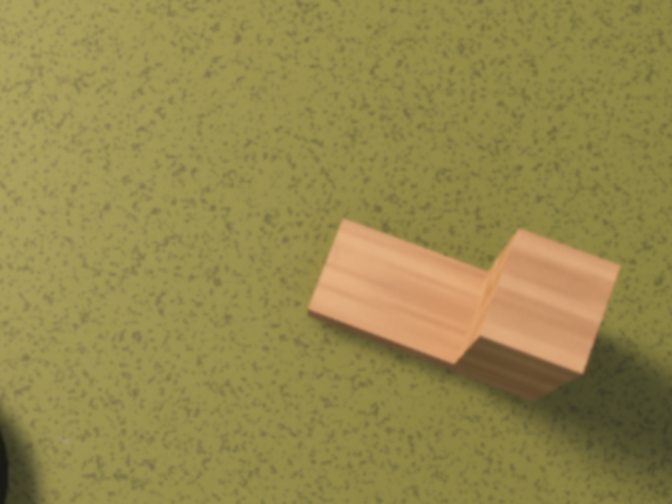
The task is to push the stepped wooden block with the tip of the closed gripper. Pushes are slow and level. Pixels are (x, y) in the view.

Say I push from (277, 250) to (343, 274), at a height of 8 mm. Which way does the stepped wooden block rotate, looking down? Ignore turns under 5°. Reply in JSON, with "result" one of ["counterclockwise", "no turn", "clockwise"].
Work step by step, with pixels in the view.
In the view, it goes mostly right.
The center of mass is at (492, 314). Projected to the push's height, it's at (483, 325).
The push's line passes through the center of mass.
Pushing right, through the center of mass, slides it with almost no turn.
Answer: {"result": "no turn"}
